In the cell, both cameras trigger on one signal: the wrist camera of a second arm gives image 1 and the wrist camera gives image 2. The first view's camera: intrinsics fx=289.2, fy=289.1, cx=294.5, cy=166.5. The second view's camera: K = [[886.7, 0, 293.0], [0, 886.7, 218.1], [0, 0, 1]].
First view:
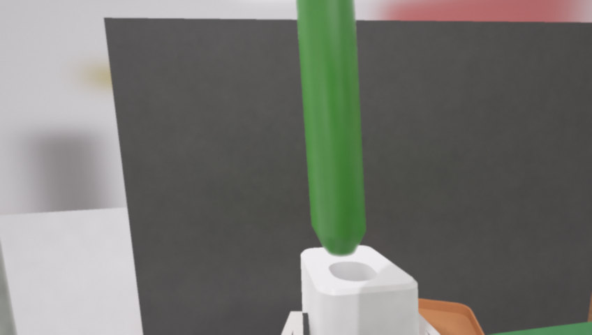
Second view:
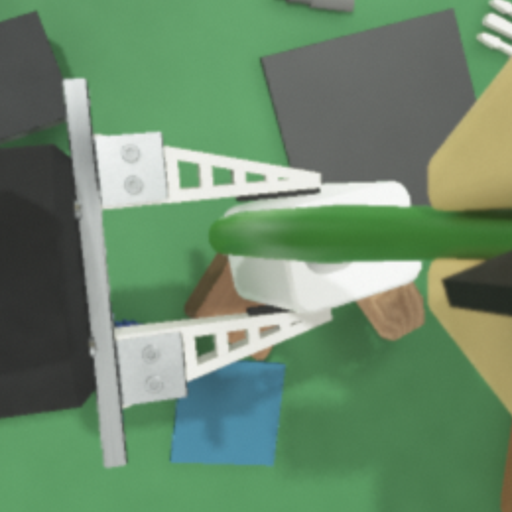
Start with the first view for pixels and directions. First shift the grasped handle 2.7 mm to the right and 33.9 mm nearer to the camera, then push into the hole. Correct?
No. That move goes the wrong way. Swing the grasped handle's rear end 7.1° further from the camera, pivoting on its leading end. Turn it 5.5° clockwise, as seen from its rear end. Move the grasped handle 2.7 mm to the right and 33.9 mm further from the camera. Then slide it straight in.

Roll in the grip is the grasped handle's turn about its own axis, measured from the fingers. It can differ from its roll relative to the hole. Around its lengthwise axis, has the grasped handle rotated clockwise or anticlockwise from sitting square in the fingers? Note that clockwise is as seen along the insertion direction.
Anticlockwise

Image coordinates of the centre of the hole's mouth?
[351, 270]

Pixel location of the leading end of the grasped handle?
[338, 248]

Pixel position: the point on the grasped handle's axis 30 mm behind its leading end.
[328, 73]

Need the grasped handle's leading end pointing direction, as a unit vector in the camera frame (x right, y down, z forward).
[0.08, 0.99, 0.11]

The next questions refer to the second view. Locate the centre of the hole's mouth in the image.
[330, 247]

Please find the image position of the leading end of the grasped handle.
[229, 233]

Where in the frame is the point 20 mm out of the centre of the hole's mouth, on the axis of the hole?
[372, 251]

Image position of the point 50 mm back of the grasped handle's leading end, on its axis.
[310, 233]

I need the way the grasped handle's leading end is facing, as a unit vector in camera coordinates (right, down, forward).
[-0.33, 0.01, 0.94]

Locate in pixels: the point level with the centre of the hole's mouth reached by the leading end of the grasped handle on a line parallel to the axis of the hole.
[203, 230]

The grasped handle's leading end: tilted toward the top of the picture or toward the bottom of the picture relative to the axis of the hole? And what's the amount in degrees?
Down, 1.2°
